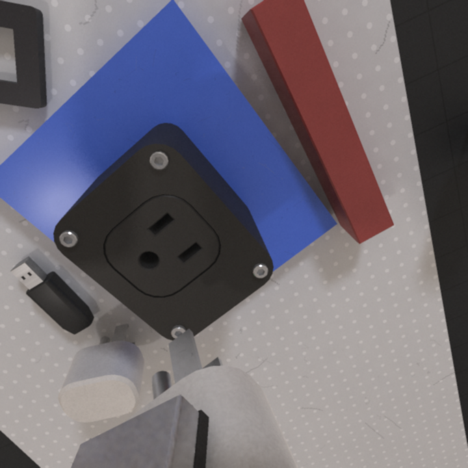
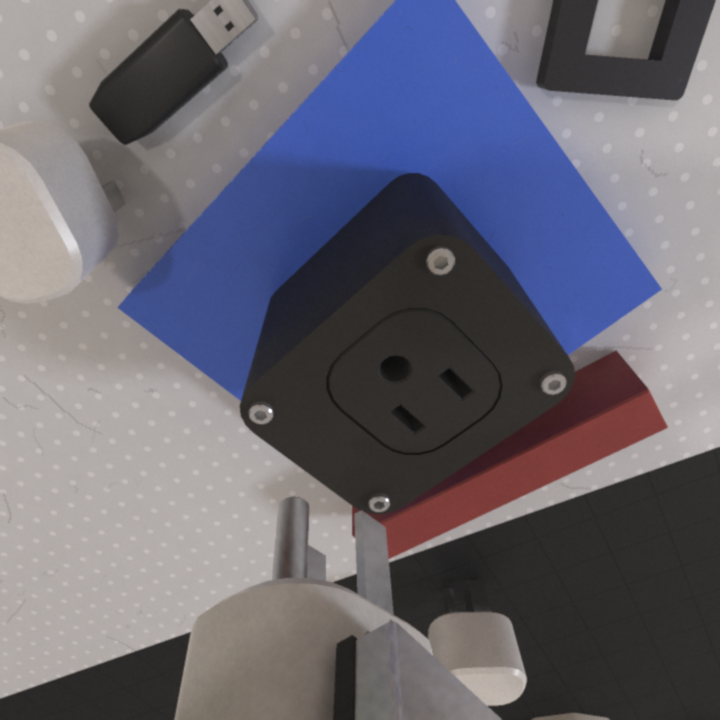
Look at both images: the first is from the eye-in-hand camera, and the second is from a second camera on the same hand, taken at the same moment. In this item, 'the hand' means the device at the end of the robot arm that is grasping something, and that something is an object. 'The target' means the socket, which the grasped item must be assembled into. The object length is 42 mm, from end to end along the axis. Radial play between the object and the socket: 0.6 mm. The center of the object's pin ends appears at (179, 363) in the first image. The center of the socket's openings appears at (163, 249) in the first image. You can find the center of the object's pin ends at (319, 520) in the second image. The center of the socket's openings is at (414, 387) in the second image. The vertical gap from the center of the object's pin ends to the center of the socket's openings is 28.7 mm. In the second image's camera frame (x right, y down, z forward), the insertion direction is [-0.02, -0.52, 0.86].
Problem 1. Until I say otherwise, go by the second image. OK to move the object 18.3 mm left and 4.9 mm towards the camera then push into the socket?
Not yet. That move goes the wrong way. Swing the object's tail end 8.9° towards the camera, pivoting on its tip. Twist it 5.0° counterclockwise, as seen from its tail end. Shift the object 18.3 mm right and 4.9 mm towards the camera. Then guide it straight in.

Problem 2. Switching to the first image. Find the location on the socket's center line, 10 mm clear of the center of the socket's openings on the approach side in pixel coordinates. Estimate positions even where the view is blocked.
(161, 265)

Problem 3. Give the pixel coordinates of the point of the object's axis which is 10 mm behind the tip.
(185, 393)

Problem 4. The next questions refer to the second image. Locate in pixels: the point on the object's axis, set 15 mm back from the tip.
(317, 614)

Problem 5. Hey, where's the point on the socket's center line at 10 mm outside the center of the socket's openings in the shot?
(420, 418)

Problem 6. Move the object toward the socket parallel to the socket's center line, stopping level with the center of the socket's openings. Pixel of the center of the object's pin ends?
(325, 412)

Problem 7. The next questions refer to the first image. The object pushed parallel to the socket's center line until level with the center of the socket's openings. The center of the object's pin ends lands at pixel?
(181, 299)

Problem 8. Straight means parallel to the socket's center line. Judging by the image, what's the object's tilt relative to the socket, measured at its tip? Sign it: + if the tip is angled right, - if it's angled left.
-8.7°

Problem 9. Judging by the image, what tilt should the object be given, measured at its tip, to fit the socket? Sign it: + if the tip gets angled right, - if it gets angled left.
8.7°
